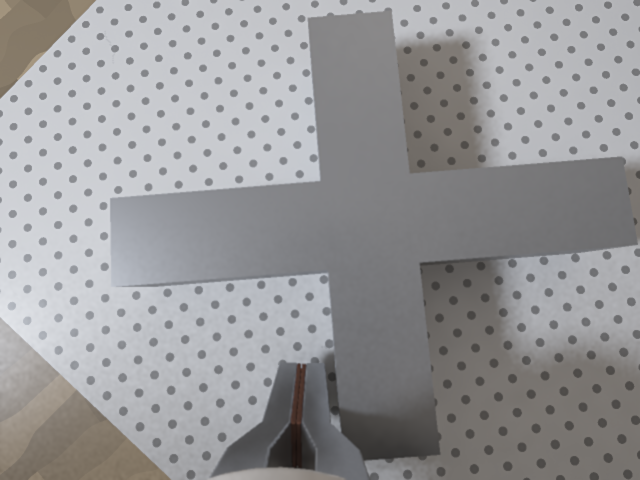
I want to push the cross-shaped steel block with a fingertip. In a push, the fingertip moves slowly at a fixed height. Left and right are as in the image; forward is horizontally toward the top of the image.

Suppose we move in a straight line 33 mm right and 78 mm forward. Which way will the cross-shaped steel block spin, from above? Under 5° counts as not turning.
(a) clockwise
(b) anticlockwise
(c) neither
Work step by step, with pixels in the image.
The push goes from (302, 385) to (395, 161).
In the image, it goes mostly up.
The center of mass is at (364, 228).
The push's line passes through the center of mass.
Pushing up, through the center of mass, slides it with almost no turn.
Answer: c

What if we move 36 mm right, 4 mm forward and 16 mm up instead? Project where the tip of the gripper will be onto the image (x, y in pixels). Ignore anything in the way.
(422, 385)

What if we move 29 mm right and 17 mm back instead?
(389, 440)
